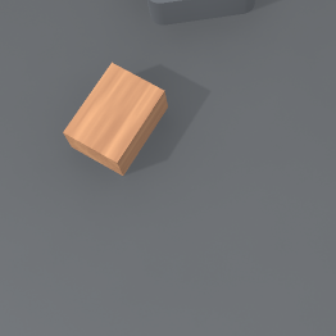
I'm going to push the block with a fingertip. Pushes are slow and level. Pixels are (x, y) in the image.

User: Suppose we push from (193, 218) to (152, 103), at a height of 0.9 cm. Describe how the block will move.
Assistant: It slides, and turns counterclockwise by about 30° (seen from above).
